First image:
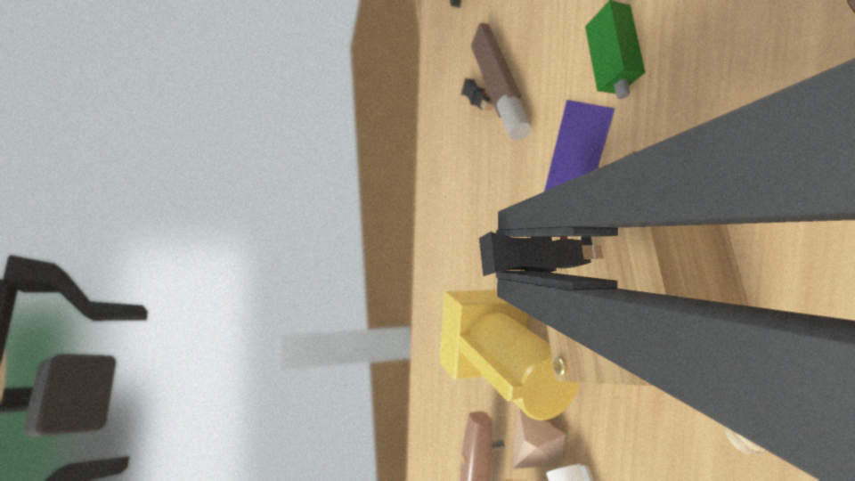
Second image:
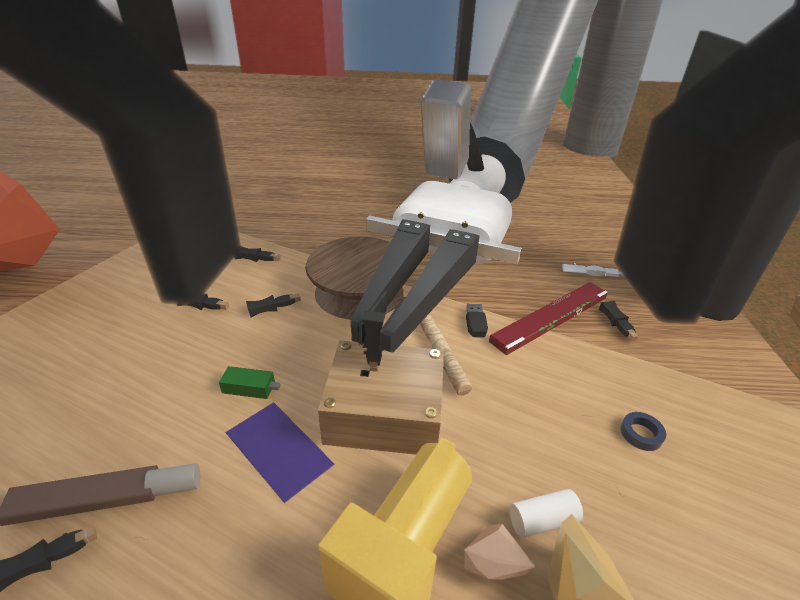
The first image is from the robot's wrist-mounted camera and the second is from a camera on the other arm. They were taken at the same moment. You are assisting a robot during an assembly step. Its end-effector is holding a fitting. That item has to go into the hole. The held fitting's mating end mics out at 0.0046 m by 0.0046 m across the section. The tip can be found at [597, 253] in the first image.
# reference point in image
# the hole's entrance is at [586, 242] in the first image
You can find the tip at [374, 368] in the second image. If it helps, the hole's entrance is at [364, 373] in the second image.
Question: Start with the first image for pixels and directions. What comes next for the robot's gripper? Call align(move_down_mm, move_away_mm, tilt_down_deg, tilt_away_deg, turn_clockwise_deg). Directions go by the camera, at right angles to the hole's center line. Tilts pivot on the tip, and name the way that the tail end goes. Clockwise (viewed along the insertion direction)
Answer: align(-3.7, 5.5, 0, 0, -2)
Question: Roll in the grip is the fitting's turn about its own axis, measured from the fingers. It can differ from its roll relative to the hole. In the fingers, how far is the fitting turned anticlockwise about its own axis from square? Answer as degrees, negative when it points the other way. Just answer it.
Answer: 14
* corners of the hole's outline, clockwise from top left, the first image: [580, 237], [590, 233], [592, 247], [583, 251]
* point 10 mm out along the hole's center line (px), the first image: [562, 242]
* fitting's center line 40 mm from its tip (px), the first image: [488, 254]
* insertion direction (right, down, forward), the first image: [0.94, 0.00, 0.33]
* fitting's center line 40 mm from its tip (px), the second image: [373, 317]
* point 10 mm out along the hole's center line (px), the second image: [364, 361]
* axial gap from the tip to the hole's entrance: 0 mm
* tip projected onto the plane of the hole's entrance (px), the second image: [374, 368]
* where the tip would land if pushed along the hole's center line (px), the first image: [598, 253]
